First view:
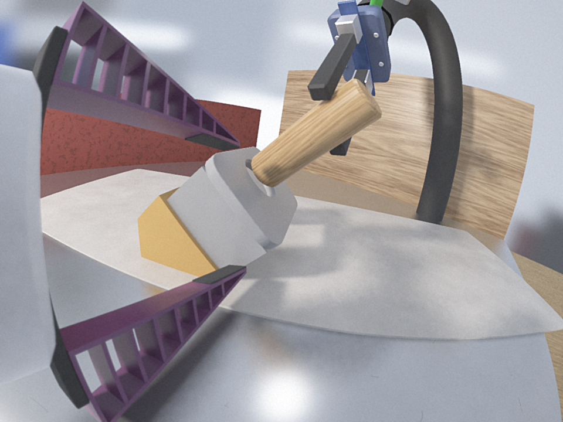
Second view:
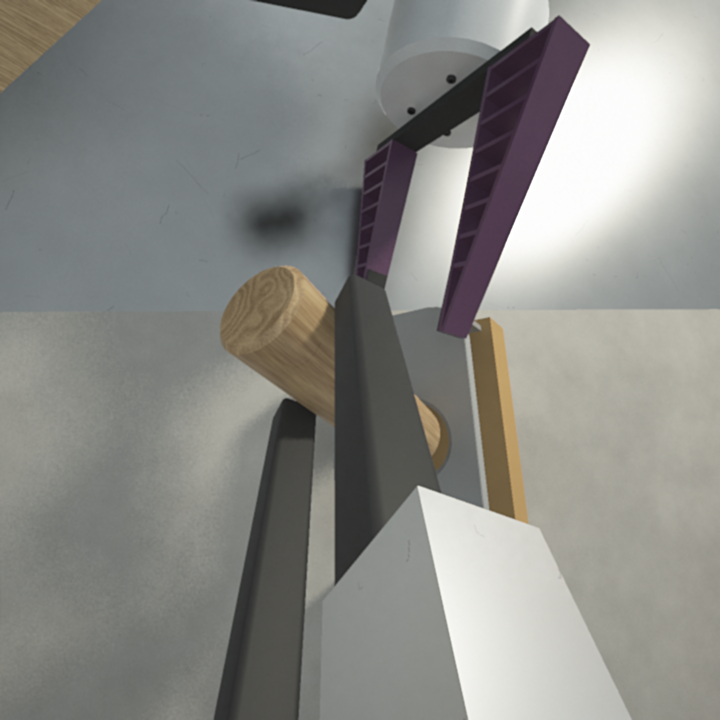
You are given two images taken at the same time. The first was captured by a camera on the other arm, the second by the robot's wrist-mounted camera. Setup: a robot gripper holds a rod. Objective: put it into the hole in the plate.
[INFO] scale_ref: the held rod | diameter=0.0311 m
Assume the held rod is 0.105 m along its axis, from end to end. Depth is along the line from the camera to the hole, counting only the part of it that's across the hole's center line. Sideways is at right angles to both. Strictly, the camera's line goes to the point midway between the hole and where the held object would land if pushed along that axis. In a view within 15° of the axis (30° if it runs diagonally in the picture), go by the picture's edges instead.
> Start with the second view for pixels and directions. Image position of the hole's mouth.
[411, 439]
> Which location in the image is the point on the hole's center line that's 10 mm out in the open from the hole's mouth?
[402, 440]
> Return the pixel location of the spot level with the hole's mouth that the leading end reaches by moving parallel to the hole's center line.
[415, 438]
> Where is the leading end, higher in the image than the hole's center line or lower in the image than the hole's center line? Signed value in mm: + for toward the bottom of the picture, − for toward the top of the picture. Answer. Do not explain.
-1
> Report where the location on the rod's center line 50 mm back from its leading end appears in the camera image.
[354, 390]
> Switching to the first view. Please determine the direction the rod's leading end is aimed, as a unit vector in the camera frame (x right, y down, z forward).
[-0.67, 0.38, 0.64]
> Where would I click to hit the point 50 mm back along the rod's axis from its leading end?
[308, 139]
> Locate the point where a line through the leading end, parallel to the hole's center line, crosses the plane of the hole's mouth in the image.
[259, 175]
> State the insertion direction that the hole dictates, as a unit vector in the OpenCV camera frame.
[-0.79, 0.53, 0.31]
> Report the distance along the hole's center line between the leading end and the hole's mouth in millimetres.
6 mm
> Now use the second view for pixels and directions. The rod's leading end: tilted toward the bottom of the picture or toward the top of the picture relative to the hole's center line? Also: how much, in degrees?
down, 22 degrees
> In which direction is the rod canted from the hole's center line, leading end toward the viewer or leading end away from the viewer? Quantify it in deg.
toward, 1 degree
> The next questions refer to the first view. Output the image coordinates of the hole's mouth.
[260, 177]
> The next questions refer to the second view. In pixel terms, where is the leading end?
[409, 438]
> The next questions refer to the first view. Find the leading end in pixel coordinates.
[264, 171]
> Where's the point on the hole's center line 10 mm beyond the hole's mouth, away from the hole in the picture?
[270, 171]
